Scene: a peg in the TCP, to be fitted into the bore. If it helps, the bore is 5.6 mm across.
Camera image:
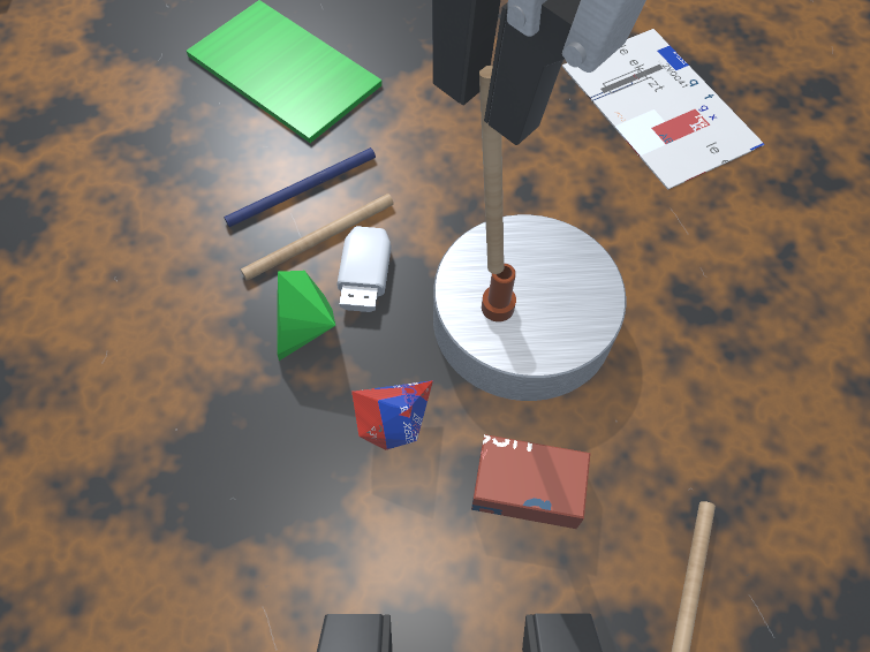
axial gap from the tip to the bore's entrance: 9.6 mm
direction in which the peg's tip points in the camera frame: [0.10, 0.56, 0.82]
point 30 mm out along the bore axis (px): (513, 216)
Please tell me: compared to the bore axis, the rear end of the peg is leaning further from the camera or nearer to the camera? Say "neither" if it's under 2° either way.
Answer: further
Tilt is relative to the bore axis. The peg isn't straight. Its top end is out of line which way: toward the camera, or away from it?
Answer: away
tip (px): (495, 267)
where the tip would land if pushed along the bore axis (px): (493, 284)
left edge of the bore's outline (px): (495, 271)
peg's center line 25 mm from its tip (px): (494, 210)
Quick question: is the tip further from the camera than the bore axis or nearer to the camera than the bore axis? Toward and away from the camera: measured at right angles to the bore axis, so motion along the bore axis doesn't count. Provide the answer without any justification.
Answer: nearer
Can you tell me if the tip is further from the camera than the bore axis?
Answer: no
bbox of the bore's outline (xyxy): [495, 265, 512, 279]
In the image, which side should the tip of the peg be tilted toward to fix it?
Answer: Left
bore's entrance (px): (503, 272)
